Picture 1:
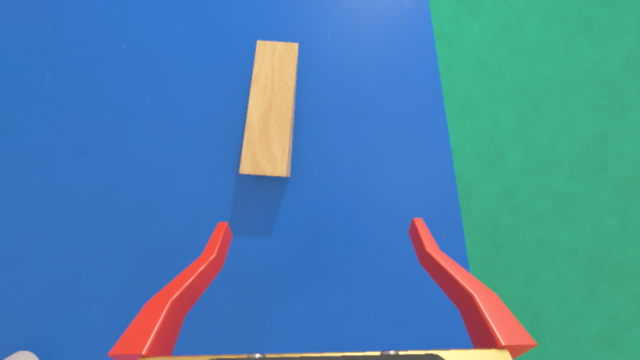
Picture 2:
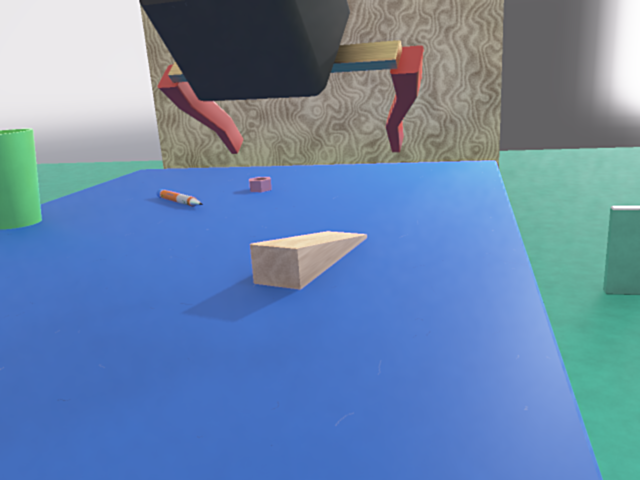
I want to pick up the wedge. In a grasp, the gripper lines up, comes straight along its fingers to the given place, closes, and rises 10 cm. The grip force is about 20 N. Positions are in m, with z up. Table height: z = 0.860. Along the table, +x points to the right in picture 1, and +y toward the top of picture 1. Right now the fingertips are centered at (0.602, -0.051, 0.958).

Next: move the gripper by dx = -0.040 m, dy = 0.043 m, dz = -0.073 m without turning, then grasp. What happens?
It's held firmly, and lifts cleanly.
